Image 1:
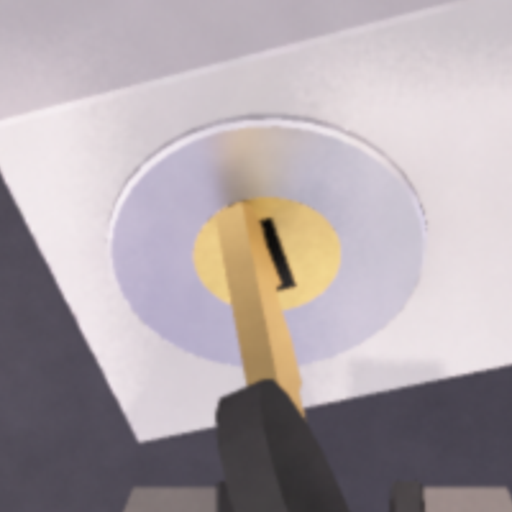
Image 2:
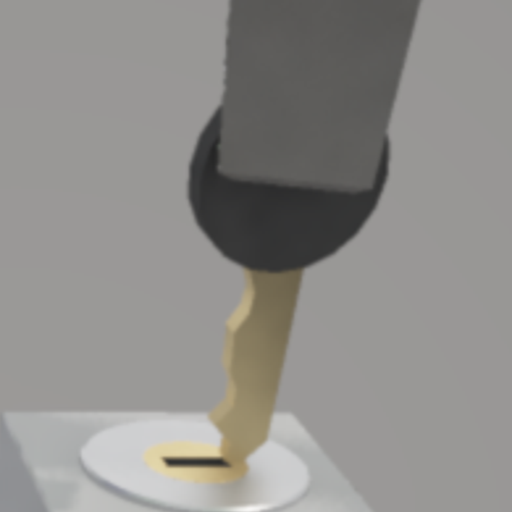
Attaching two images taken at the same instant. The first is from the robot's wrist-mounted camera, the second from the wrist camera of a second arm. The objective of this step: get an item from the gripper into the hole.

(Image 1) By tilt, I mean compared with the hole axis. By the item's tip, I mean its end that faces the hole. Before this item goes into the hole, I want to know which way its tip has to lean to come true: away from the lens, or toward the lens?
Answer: Toward the lens

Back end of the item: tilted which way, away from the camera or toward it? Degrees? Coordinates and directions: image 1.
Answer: Toward the camera, 3°

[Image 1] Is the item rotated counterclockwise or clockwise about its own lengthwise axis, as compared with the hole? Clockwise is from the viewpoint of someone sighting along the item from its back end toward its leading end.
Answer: counterclockwise

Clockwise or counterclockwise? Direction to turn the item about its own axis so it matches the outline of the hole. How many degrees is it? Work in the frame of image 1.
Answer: clockwise, 7 deg

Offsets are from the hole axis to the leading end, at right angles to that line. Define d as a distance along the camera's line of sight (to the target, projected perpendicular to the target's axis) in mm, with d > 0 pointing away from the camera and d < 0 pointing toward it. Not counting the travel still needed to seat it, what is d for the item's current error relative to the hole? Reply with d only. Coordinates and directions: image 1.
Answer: -4.7

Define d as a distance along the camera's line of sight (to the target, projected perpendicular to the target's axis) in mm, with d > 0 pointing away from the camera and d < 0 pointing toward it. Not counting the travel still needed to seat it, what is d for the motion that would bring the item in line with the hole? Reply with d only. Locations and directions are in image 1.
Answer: 4.7

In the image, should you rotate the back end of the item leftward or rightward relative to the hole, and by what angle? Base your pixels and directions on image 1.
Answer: Leftward, 7°

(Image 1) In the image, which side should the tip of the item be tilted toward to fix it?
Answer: Right

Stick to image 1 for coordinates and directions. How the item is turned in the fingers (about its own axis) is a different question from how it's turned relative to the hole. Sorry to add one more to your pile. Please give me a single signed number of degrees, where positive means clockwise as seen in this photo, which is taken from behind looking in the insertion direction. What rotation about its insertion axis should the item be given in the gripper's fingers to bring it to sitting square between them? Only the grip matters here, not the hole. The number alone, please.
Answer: 24
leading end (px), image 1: (242, 220)
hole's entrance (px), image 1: (267, 256)
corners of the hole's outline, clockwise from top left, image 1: (236, 224), (271, 216), (297, 286), (262, 294)
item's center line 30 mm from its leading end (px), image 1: (287, 442)
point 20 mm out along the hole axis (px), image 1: (269, 406)
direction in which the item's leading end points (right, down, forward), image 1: [-0.13, -0.77, 0.62]
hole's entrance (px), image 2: (195, 462)
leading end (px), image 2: (231, 457)
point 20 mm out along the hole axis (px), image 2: (214, 319)
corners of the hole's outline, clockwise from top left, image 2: (160, 456), (224, 457), (231, 467), (166, 467)
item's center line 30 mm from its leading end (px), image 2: (272, 252)
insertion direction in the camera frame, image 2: [-0.08, 0.89, 0.45]
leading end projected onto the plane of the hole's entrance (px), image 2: (230, 459)
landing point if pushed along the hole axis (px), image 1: (242, 218)
